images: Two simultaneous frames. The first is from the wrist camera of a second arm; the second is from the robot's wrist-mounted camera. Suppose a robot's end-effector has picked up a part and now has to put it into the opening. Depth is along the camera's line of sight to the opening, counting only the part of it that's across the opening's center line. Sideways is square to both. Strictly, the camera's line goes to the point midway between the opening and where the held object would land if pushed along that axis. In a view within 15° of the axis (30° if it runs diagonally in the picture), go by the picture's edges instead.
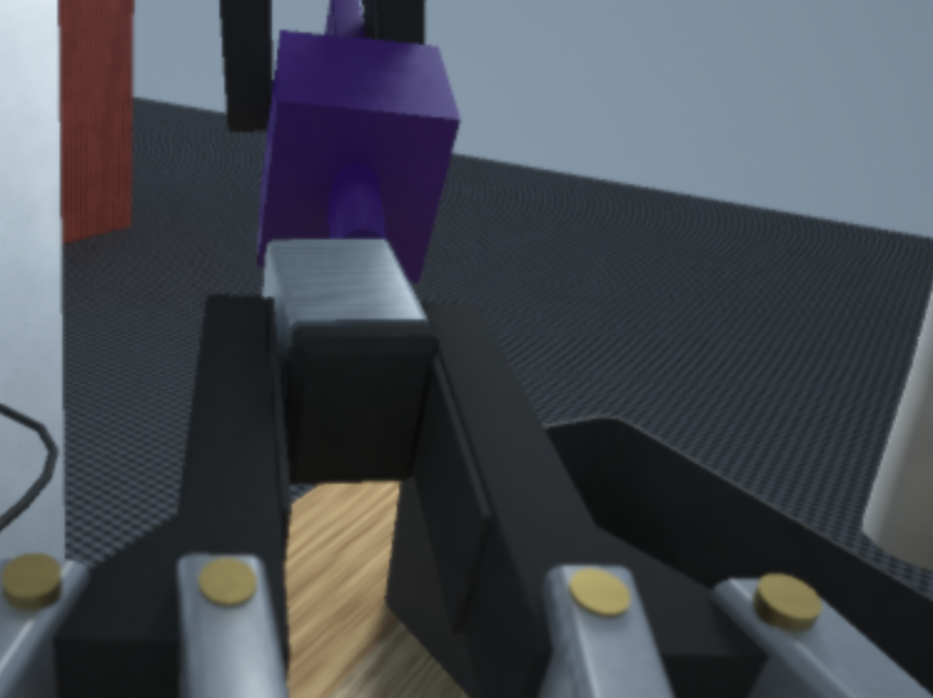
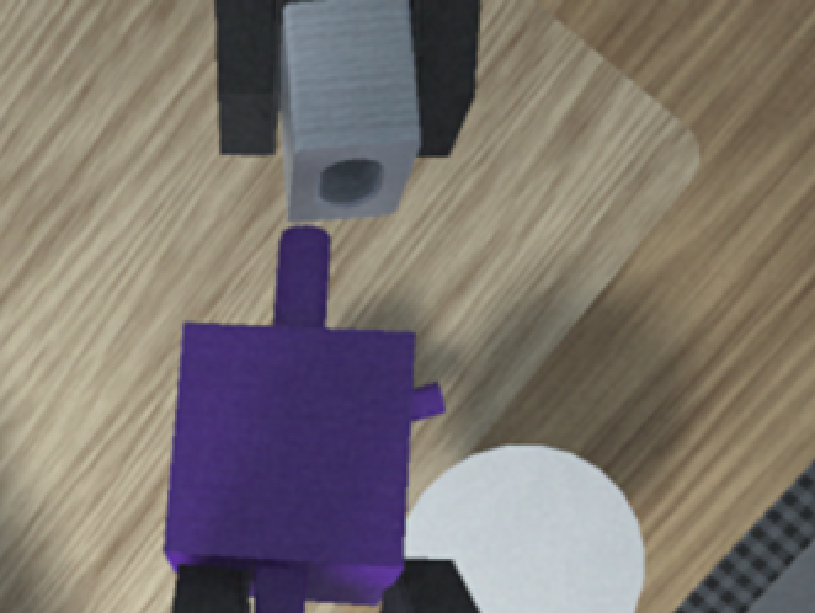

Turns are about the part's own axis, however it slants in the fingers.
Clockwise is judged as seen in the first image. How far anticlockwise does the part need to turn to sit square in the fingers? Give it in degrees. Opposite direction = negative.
6.3
